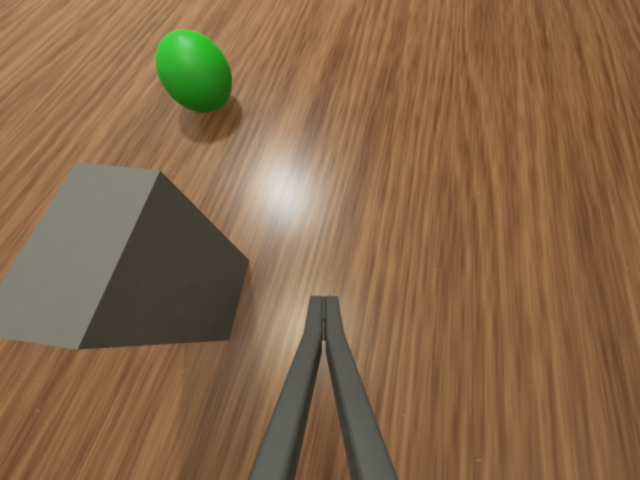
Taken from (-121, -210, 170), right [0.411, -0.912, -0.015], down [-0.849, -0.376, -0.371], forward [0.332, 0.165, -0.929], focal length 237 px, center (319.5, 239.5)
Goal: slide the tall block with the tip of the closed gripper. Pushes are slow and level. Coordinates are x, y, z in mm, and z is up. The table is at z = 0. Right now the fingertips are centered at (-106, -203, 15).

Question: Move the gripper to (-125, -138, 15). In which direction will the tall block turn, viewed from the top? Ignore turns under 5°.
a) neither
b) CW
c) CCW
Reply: a

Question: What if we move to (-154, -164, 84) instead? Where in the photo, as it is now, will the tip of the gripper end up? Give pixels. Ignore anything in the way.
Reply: (154, 371)

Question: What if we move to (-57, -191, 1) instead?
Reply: (335, 242)

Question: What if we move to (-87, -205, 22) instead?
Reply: (338, 278)

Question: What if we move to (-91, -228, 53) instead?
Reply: (384, 290)
